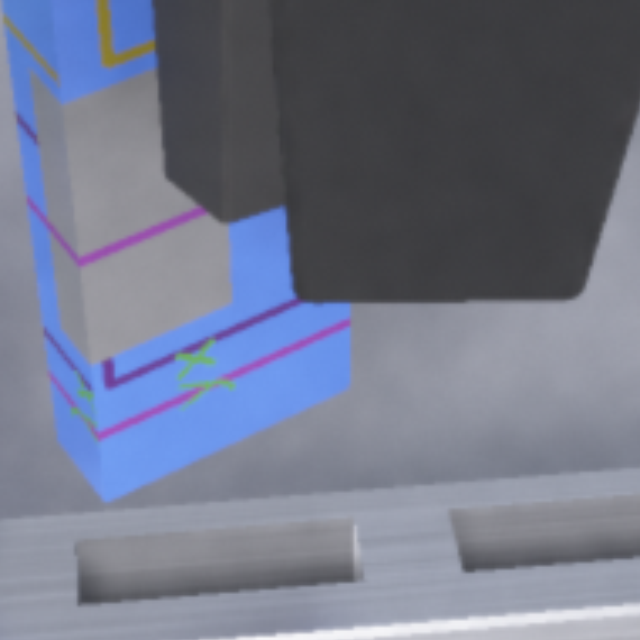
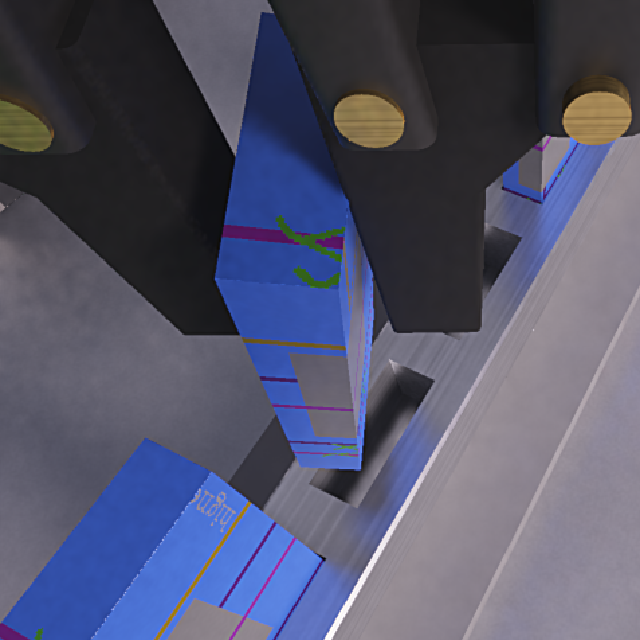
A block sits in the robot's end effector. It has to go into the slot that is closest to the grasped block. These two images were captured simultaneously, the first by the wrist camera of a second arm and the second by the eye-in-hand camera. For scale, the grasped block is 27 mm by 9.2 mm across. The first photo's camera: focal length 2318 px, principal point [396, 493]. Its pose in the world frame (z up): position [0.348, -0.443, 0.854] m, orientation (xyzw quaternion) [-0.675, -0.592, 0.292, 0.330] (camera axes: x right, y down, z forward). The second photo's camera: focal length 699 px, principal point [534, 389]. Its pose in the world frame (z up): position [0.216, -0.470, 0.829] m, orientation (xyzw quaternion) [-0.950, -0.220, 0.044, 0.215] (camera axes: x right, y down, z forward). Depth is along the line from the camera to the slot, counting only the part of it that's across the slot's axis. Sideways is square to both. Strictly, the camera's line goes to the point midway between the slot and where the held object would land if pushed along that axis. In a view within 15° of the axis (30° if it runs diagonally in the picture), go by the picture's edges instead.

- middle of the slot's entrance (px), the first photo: [218, 560]
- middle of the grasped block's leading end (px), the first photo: [205, 414]
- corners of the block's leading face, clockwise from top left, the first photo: [57, 440], [298, 330], [349, 388], [105, 503]
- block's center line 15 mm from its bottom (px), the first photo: [199, 303]
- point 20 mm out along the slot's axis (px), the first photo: [208, 395]
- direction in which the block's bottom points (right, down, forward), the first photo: [-0.03, 0.65, 0.76]
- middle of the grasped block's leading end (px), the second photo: [338, 388]
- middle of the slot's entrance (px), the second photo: [374, 430]
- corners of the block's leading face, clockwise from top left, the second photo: [318, 312], [373, 317], [360, 469], [300, 467]
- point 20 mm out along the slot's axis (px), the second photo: [349, 383]
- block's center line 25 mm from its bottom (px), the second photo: [328, 325]
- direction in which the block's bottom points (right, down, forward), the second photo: [-0.20, 0.34, 0.92]
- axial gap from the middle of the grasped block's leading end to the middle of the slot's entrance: 15.8 mm
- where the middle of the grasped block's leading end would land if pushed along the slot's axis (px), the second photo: [359, 425]
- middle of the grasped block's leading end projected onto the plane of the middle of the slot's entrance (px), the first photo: [213, 541]
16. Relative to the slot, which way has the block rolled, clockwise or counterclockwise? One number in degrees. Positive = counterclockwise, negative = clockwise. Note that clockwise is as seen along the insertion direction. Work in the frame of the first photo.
27
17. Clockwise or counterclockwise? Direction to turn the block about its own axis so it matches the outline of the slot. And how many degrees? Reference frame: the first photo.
27° clockwise
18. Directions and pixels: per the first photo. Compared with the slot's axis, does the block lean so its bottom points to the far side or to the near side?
far side
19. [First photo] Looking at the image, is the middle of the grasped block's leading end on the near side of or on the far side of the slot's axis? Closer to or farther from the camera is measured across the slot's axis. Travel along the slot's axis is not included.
far side
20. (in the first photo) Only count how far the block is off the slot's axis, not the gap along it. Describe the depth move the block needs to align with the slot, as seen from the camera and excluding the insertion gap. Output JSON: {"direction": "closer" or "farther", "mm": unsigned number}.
{"direction": "closer", "mm": 3.0}
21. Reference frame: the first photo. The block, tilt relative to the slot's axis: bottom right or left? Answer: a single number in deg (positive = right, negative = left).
0
